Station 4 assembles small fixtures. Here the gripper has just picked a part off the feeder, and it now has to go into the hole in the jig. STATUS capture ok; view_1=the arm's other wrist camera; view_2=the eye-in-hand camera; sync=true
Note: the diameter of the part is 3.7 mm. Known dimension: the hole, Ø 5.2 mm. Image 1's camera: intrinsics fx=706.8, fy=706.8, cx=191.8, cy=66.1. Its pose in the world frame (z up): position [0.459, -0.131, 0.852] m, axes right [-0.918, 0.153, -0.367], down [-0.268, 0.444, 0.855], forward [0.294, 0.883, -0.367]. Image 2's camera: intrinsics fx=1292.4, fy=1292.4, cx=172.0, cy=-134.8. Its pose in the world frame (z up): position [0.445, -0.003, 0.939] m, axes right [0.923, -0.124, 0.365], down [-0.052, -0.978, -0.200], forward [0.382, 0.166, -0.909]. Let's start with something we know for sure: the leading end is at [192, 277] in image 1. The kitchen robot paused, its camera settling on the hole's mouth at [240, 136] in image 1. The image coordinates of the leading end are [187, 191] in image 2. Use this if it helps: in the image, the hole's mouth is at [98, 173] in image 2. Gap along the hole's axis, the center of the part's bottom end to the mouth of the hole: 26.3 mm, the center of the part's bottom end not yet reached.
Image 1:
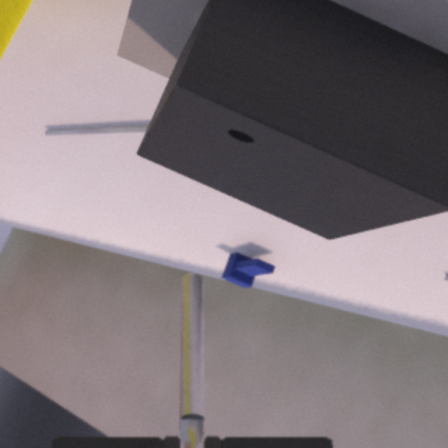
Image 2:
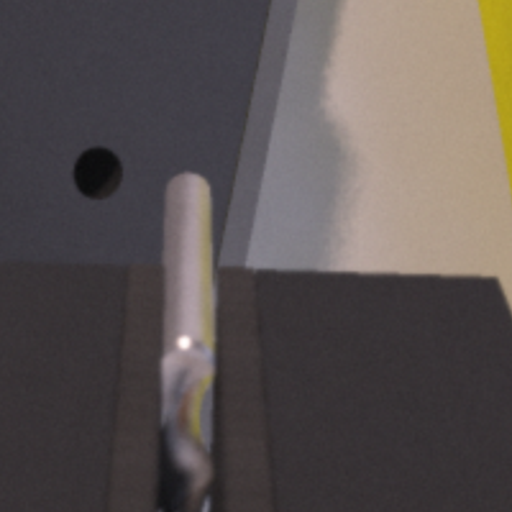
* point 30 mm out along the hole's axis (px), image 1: [178, 298]
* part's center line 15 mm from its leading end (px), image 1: [192, 365]
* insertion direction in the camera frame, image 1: [0.37, -0.85, 0.37]
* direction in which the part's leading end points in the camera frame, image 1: [0.00, -0.64, 0.77]
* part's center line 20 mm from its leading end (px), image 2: [186, 336]
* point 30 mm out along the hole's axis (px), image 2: [216, 179]
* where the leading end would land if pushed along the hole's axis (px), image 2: [88, 183]
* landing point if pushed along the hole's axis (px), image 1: [246, 136]

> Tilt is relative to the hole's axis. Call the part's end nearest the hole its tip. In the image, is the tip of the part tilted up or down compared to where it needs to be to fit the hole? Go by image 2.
up

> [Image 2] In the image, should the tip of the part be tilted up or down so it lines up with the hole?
down

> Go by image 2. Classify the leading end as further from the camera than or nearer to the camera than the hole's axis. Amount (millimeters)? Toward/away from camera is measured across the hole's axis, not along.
0.9 mm nearer

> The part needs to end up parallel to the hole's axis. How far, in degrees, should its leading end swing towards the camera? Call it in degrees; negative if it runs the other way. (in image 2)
21

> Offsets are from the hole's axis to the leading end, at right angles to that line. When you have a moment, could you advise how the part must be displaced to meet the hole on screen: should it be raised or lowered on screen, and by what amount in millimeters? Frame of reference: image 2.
Raised, 1.1 mm

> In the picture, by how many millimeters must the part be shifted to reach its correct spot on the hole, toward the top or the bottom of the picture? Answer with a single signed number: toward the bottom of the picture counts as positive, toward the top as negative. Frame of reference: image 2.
-1.1 mm

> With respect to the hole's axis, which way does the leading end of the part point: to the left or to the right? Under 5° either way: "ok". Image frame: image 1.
left

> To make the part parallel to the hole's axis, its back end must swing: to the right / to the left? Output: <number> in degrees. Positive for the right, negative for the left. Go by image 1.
-18
